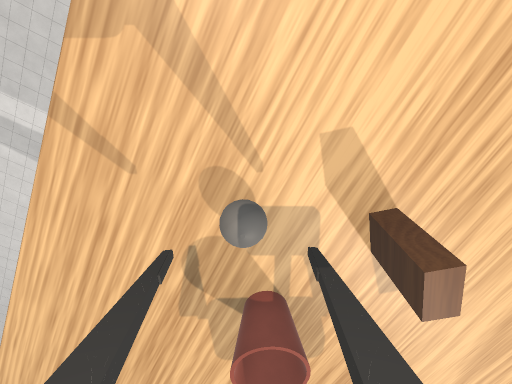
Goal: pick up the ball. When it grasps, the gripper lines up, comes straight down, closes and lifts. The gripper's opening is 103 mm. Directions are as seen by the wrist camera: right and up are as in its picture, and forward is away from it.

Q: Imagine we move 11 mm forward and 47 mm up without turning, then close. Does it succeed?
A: No.
